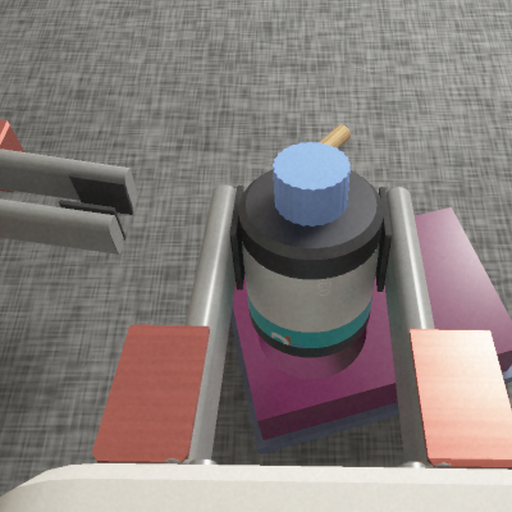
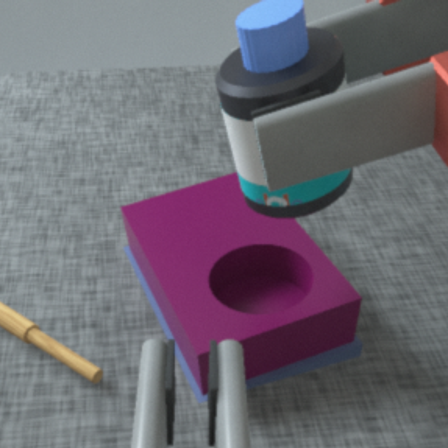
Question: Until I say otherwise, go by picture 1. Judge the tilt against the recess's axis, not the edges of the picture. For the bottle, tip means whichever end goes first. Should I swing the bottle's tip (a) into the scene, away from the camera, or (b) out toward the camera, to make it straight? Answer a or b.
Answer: a

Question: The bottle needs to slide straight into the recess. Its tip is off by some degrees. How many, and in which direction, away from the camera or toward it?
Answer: 11 degrees, toward the camera.

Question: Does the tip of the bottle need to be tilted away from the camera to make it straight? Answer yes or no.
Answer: yes

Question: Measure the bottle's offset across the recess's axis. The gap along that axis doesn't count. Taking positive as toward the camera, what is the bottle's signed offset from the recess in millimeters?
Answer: +13.3 mm

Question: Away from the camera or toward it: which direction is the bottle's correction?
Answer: Away from the camera.

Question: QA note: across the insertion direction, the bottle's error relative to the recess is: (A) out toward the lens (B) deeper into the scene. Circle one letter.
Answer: A

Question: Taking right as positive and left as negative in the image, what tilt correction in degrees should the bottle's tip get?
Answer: 2°

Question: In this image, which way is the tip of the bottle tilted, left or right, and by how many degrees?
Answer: Left, 2 degrees

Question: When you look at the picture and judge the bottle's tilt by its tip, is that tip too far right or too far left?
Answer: The tip is too far left.
